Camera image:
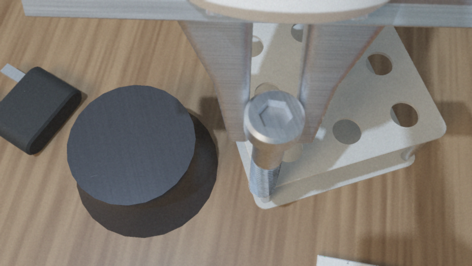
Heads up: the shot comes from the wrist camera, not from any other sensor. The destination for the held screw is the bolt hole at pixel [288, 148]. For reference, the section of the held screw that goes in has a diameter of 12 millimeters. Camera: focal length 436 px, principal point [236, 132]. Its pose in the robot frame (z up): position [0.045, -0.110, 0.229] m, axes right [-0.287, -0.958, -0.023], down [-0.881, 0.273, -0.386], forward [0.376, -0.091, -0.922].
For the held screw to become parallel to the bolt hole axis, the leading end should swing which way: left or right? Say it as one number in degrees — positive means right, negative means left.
1
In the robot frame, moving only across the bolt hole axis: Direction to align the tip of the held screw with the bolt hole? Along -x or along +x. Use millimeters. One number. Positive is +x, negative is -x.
13.2
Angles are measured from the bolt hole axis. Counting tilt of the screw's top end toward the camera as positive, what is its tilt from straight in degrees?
-3°
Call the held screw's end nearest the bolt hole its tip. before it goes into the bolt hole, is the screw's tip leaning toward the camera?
yes
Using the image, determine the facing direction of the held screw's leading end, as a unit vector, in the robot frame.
[-0.04, 0.04, -1.00]
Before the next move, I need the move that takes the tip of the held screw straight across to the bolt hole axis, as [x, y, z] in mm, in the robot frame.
[13.2, -16.9, 0.0]
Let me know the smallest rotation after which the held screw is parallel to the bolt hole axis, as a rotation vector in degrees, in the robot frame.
[-2, -2, 0]
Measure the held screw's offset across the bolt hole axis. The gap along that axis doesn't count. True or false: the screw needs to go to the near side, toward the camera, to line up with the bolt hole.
False
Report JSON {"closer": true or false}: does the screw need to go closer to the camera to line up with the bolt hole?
{"closer": false}
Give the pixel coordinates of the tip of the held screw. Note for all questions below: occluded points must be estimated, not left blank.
[261, 185]
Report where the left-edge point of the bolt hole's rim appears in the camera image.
[273, 145]
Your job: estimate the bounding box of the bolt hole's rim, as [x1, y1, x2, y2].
[273, 134, 303, 162]
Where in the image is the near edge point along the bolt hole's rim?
[285, 161]
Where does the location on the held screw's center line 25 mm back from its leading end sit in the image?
[265, 164]
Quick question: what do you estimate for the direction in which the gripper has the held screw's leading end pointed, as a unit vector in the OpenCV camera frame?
[-0.01, 0.43, 0.90]
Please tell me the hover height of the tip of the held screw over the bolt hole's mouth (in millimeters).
0.5
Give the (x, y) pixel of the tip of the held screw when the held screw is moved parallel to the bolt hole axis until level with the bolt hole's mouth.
[261, 185]
